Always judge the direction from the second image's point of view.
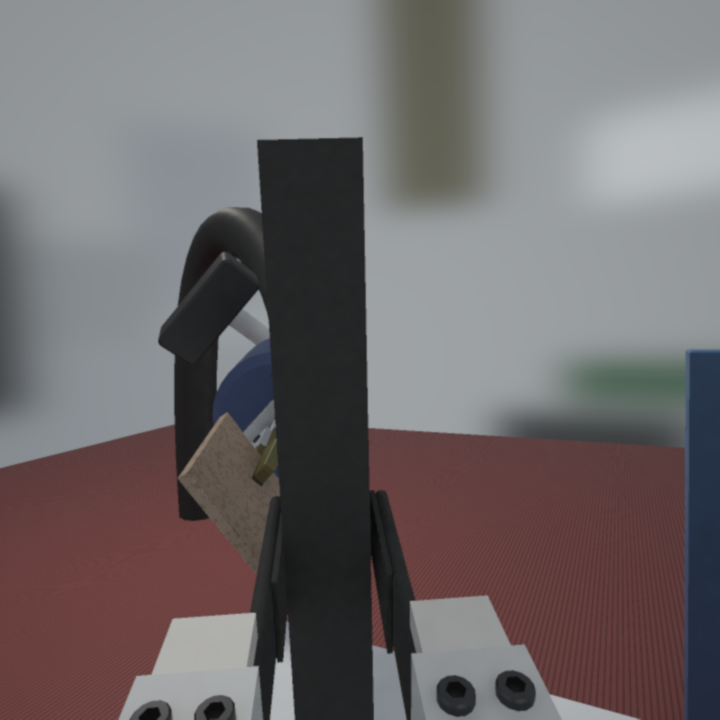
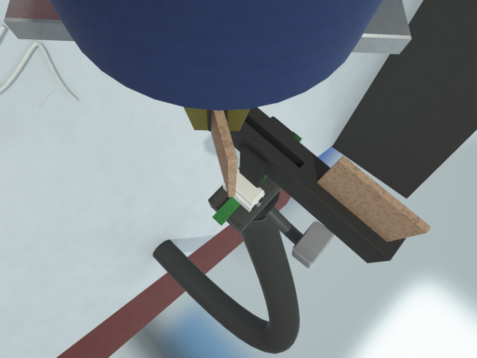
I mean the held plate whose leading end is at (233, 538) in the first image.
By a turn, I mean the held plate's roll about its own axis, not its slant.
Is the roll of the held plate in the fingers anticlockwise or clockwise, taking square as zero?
anticlockwise

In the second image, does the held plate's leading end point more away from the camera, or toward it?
away
